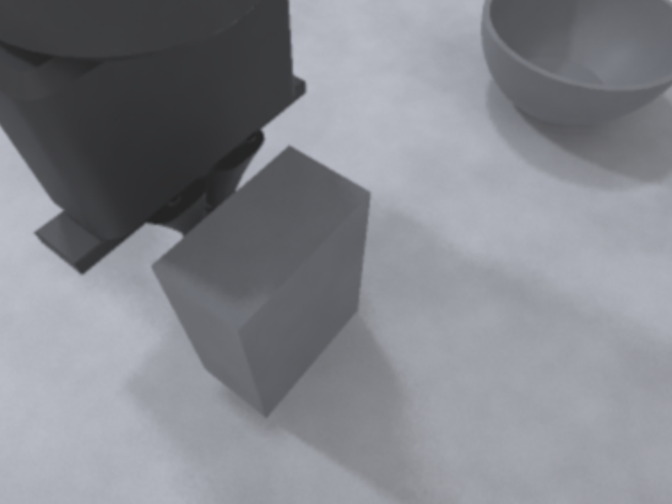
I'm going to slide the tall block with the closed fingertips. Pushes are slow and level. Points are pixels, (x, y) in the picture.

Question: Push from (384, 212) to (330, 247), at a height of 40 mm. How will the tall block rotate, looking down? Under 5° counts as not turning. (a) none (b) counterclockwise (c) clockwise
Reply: a
